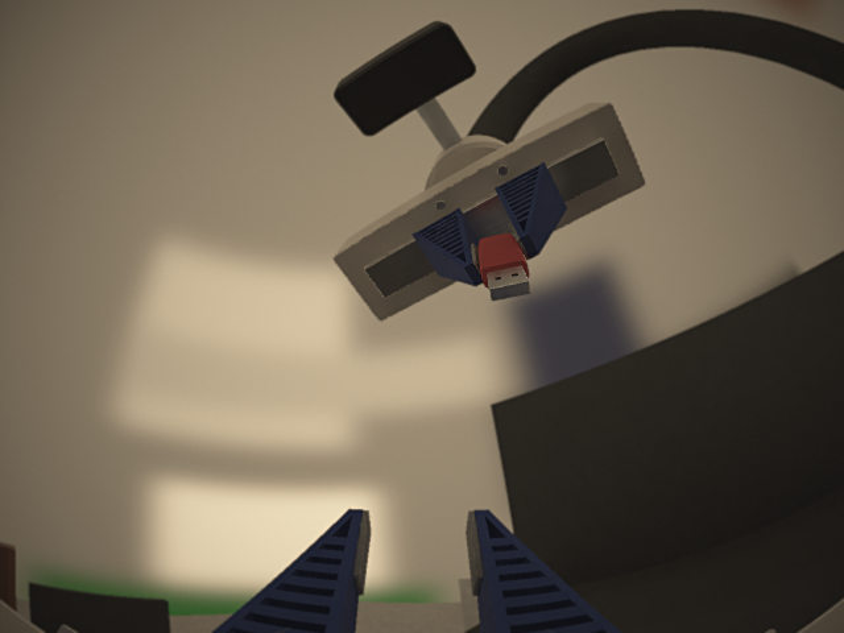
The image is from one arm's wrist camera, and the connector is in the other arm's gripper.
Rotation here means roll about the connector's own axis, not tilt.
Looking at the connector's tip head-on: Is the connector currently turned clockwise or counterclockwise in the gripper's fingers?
Clockwise

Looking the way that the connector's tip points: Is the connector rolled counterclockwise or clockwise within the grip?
Counterclockwise
